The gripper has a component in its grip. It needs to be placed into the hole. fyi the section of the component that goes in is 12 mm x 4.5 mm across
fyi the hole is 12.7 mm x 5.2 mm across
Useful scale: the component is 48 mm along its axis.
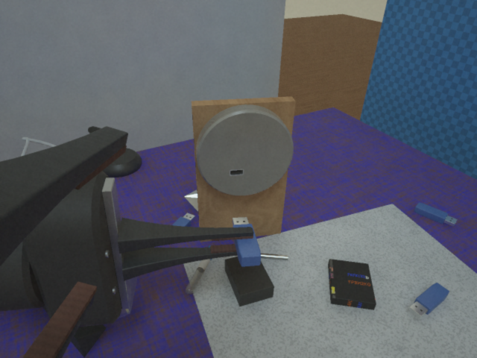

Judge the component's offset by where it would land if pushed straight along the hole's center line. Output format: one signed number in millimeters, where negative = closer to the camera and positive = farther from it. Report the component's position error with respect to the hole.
-4.2
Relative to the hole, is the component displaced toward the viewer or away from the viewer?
Toward the viewer
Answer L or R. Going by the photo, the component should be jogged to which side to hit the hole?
R
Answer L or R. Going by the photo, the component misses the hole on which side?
L
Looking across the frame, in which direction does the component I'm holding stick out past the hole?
To the left.
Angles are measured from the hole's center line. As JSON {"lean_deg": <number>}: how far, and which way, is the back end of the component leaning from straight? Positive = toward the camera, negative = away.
{"lean_deg": 3}
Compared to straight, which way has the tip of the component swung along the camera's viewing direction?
Away from the camera
